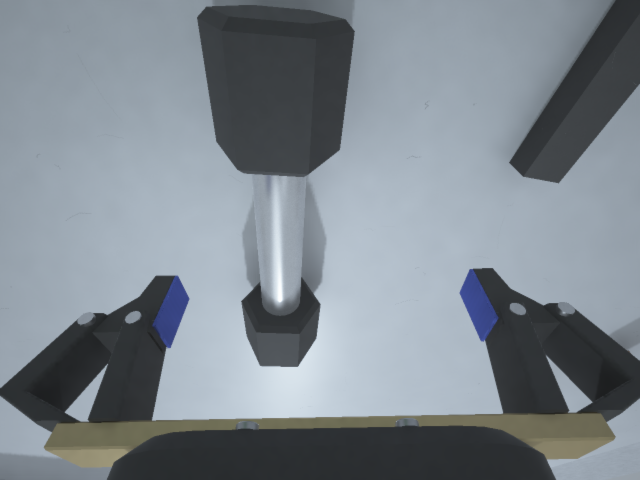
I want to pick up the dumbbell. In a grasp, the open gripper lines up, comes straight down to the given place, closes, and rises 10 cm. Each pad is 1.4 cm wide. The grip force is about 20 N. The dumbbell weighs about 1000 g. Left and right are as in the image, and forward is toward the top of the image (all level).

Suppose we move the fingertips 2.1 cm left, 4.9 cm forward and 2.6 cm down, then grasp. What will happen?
It slips out of the fingers as they lift.

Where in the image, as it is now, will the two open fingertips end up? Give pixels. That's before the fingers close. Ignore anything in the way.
[106, 137] and [421, 129]
